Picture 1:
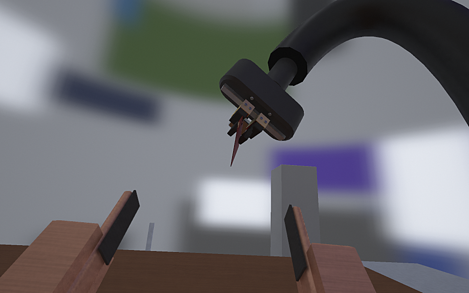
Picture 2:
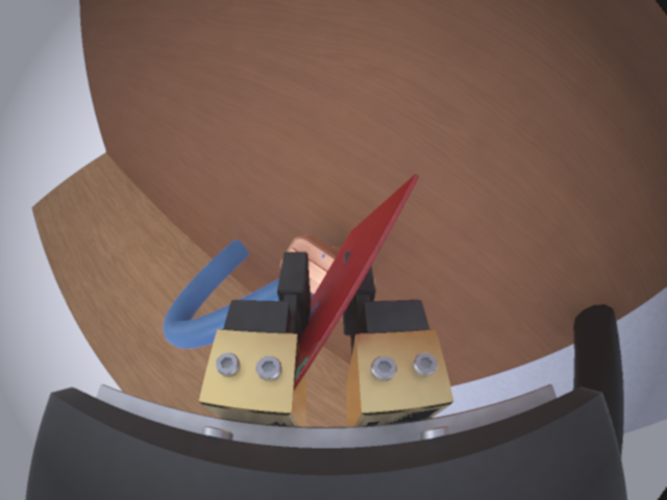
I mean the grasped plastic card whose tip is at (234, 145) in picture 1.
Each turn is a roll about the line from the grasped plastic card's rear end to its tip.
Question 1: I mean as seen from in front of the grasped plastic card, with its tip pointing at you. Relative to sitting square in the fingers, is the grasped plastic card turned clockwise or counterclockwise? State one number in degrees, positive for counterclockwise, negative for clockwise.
30.6
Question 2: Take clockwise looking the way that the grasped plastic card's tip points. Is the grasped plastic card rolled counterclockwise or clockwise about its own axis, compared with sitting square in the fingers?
Clockwise
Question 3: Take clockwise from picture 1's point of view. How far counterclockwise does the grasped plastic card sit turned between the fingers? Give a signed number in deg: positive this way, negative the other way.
30.6
